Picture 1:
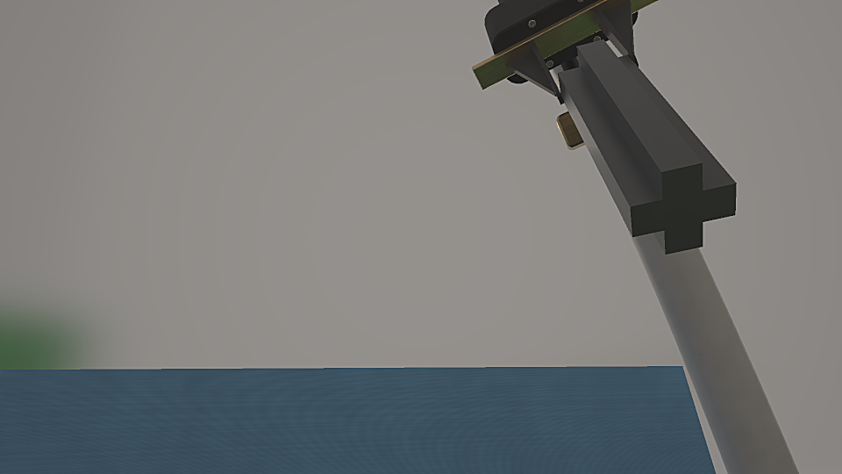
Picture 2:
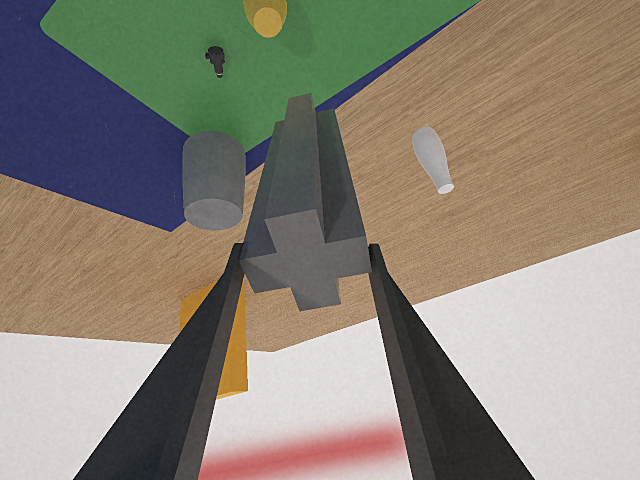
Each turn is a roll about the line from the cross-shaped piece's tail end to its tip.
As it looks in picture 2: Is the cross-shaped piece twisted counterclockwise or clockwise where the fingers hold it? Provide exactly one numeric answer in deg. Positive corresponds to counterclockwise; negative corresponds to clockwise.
14
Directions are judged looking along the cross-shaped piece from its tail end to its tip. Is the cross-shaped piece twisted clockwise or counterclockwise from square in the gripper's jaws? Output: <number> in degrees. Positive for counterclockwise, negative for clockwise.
14
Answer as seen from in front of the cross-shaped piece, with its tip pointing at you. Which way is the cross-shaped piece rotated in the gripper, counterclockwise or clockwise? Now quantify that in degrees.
Clockwise, 14°
